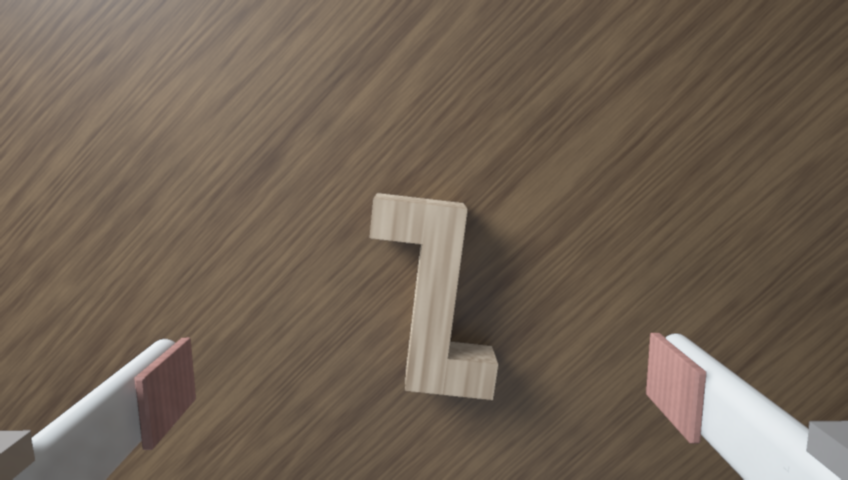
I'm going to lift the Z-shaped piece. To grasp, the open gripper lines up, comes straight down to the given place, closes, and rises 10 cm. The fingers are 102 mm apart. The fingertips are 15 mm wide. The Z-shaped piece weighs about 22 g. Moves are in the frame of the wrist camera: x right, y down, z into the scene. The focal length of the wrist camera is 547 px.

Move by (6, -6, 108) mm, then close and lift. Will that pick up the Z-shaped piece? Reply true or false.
true

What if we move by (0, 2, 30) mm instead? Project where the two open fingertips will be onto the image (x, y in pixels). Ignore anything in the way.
(238, 350) and (604, 347)
